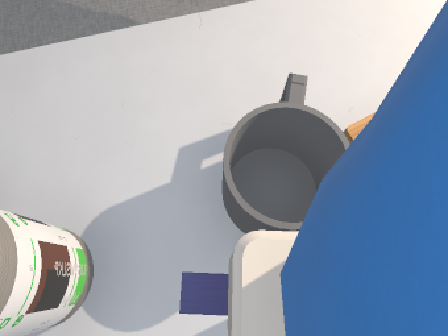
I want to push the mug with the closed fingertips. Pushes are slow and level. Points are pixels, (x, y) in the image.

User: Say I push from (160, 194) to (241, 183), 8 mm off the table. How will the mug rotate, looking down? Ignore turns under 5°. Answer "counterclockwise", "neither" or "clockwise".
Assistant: neither
